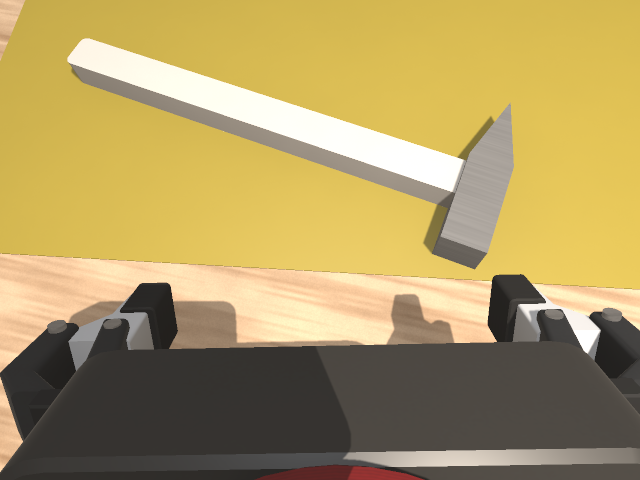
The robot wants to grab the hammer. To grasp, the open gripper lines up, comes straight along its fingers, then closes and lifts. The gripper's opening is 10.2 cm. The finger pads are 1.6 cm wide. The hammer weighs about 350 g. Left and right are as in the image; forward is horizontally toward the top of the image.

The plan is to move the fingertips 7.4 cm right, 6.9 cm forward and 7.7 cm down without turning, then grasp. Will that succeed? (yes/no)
yes

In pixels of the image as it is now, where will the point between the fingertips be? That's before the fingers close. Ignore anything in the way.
(474, 215)

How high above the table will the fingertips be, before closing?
1.2 cm

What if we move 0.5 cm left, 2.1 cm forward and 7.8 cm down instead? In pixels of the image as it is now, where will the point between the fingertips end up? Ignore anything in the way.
(320, 306)

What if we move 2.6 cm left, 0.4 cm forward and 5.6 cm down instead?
(271, 330)
